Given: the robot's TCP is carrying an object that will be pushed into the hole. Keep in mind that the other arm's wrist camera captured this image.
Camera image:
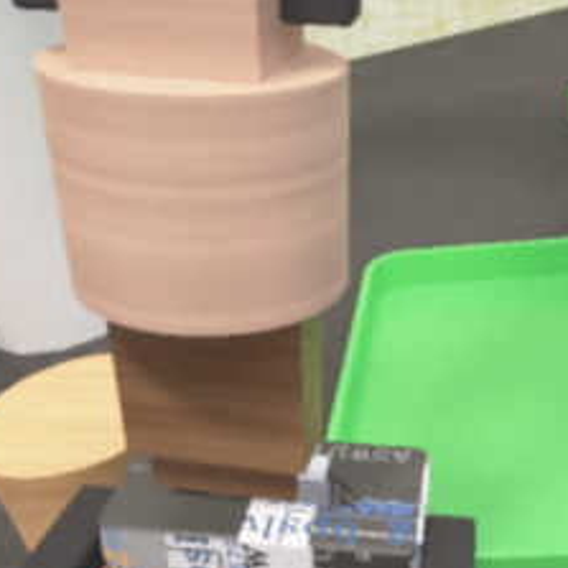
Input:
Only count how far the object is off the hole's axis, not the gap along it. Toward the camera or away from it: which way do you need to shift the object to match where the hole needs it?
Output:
Away
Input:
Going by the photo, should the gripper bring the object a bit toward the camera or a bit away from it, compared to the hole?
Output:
A bit away from the camera, 2.9 mm.
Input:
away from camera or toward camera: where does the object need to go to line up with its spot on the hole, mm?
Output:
away from camera, 2.9 mm
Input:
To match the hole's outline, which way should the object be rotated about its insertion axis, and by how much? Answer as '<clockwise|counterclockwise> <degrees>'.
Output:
counterclockwise 4
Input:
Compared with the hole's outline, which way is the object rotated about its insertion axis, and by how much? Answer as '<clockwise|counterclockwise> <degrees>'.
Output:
clockwise 4
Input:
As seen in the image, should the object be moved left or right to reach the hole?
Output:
Right
